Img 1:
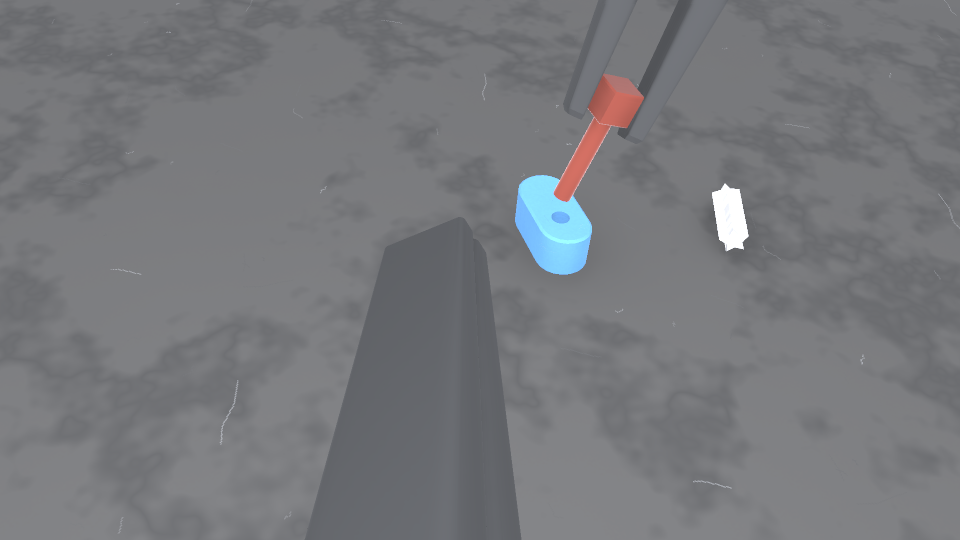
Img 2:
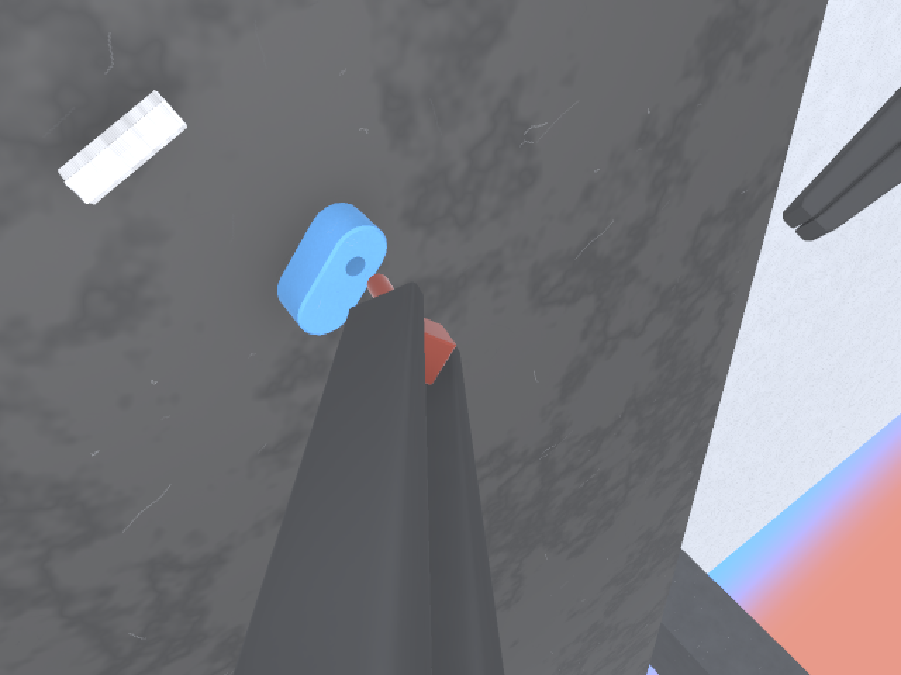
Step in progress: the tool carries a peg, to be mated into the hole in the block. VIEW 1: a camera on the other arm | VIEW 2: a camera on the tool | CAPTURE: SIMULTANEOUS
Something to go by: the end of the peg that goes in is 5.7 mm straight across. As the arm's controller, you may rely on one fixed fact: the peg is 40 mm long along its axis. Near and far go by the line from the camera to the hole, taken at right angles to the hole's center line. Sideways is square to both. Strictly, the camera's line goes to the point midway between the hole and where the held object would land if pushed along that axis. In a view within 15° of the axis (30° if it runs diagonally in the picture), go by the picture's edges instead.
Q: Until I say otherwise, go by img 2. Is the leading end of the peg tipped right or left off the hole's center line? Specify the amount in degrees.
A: 6° right

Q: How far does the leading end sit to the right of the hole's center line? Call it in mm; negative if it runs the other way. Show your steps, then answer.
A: Leading end at (377, 283), hole at (355, 266)
Gap along the axis ≈ 9.4 mm
Pushed straight in, it lands at (359, 265)
Its miss has a component of 3.9 px right
Scale that way ≈ 3.75 px/mm
Offset = 3.9 / 3.75 = 1.0 mm
Answer: +1.0

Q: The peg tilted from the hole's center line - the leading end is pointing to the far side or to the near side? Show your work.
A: Leading end at (377, 283)
10 mm back along its center line: (387, 300)
If it were straight, that would be at (397, 304)
The difference has a component of 8.6 px to the near side
At about 2.72 px/mm, that's 8.6 / 2.72 = 3.2 mm
Its back end leans asin(3.2 / 10) = 19° that way, so its leading end points to the far side
Answer: Far side
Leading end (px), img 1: (561, 195)
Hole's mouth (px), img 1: (560, 217)
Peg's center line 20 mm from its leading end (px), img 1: (590, 142)
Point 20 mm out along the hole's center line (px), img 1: (568, 166)
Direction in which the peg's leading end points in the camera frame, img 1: [-0.37, 0.73, 0.57]
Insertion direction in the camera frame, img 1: [-0.06, 0.72, 0.69]
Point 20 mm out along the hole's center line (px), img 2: (394, 306)
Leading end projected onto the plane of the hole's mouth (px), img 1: (557, 219)
